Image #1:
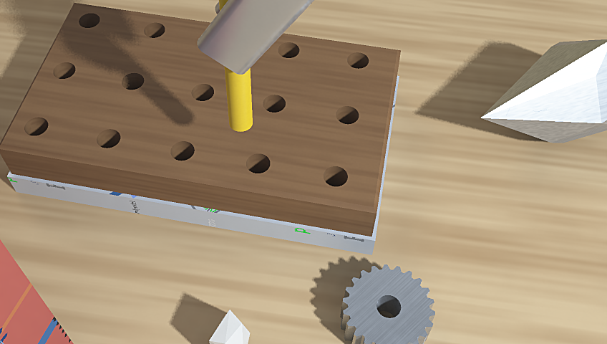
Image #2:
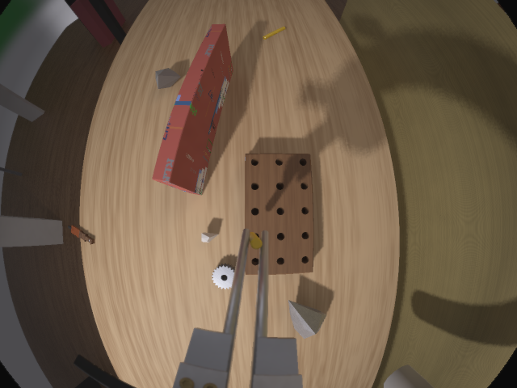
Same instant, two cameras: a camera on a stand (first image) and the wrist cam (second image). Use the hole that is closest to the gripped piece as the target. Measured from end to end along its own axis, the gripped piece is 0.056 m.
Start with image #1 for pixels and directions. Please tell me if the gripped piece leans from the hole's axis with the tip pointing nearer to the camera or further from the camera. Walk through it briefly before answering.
Tip at (241, 125)
20 mm back along its center line: (237, 77)
If it were straight, that would be at (237, 81)
The difference has a component of 4.5 px further from the camera
At about 2.69 px/mm, that's 4.5 / 2.69 = 1.7 mm
Its rear end leans asin(1.7 / 20) = 5° that way, so its tip points nearer to the camera
Answer: Nearer
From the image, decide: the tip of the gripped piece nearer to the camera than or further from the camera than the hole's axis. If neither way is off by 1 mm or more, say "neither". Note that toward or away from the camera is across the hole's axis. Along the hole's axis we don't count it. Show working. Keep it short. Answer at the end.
Tip at (241, 125), hole at (258, 163)
Gap along the axis ≈ 24.1 mm
Pushed straight in, it lands at (244, 169)
Its miss has a component of 4.6 px nearer to the camera
Scale that way ≈ 2.48 px/mm
Offset = 4.6 / 2.48 = 1.9 mm
Answer: Nearer
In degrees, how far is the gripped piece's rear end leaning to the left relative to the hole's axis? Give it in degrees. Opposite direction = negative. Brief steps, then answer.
Tip at (241, 125)
20 mm back along its center line: (237, 77)
If it were straight, that would be at (237, 81)
The difference has a component of 1.0 px to the right
At about 3.55 px/mm, that's 1.0 / 3.55 = 0.3 mm
Its rear end leans asin(0.3 / 20) = 1° that way, so its tip points to the left
Answer: -1
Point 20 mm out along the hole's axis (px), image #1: (256, 127)
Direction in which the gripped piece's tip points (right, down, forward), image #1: [-0.01, 0.63, 0.78]
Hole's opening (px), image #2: (255, 237)
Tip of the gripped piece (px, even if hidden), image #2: (251, 235)
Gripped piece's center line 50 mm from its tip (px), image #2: (255, 242)
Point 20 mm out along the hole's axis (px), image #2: (255, 239)
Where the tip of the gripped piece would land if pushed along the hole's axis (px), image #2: (252, 233)
